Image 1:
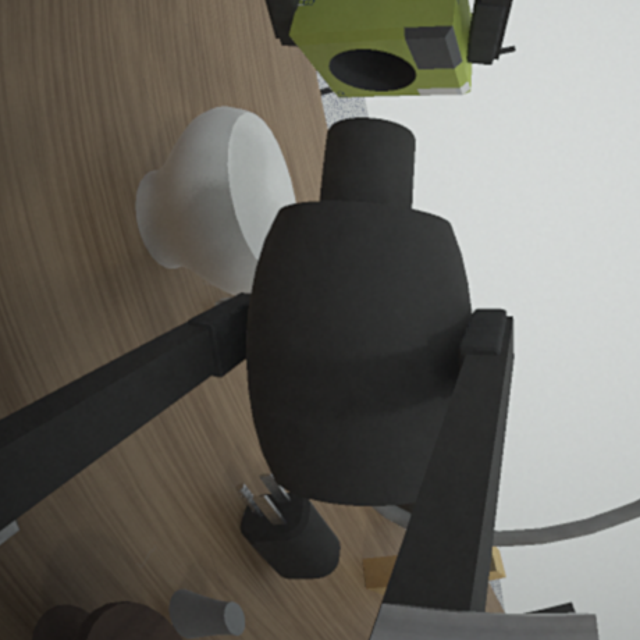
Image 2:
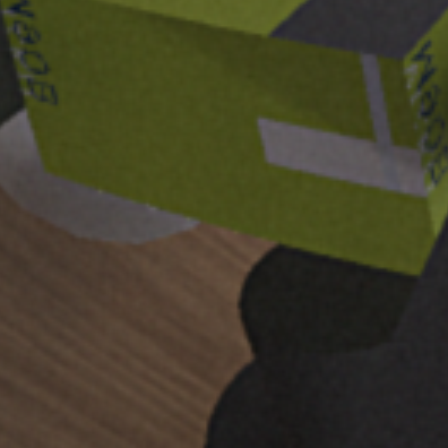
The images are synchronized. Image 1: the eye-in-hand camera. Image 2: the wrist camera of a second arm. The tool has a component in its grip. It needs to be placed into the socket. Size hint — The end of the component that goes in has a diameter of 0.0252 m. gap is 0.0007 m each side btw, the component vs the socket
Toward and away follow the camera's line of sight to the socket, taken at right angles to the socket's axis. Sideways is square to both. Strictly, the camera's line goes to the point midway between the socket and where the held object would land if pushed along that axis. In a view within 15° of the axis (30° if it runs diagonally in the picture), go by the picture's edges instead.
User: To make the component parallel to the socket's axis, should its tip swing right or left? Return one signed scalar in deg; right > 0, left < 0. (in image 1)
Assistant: 1
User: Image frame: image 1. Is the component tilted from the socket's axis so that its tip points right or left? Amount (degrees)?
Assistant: 1 deg left
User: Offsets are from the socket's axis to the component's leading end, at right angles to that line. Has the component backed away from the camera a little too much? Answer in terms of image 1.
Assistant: No
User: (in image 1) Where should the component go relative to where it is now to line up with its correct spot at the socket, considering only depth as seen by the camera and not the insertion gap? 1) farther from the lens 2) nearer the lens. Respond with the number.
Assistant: 1
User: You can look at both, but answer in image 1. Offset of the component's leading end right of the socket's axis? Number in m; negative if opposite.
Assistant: 0.0023
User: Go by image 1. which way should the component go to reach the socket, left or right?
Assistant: left
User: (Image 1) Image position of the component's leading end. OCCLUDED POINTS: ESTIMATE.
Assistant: (371, 134)
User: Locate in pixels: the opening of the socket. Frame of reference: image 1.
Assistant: (372, 71)
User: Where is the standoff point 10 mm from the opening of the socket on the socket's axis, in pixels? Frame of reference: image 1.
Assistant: (367, 102)
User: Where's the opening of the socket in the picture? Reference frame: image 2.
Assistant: (290, 137)
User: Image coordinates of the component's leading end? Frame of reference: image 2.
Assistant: (341, 284)
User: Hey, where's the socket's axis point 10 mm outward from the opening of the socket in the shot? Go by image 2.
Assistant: (307, 208)
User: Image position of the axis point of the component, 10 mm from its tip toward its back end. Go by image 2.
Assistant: (359, 345)
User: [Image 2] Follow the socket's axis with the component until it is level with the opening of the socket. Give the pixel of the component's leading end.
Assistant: (308, 146)
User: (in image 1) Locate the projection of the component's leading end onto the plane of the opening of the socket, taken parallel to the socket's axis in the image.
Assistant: (380, 70)
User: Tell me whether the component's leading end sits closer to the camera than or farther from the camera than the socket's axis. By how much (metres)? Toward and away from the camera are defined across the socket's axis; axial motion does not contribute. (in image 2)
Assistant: 0.0023 m closer
